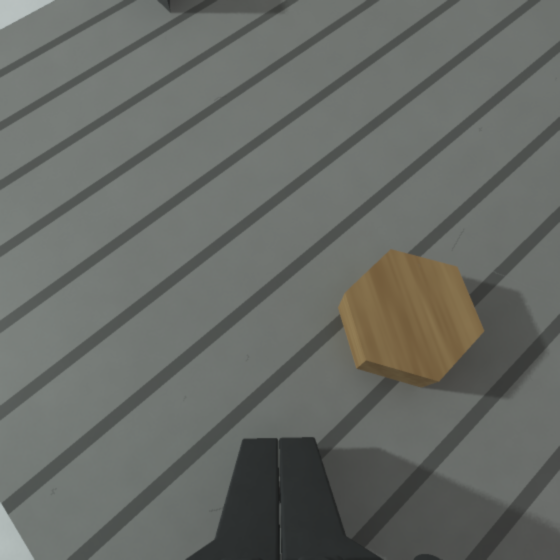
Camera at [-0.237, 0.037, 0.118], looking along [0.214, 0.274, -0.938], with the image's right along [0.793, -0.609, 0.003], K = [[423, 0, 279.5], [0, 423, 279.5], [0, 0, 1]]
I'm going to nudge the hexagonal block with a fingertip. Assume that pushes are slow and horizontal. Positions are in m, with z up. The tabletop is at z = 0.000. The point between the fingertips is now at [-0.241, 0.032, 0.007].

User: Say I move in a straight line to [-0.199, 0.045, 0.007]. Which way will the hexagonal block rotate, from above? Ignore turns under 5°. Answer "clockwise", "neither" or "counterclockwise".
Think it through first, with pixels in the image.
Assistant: The push goes from [279, 467] to [373, 321].
In the image, it goes mostly up.
The center of mass is at [406, 318].
The push's line passes left of the center of mass.
Pushing up, left of the center of mass, turns it clockwise.
Answer: clockwise
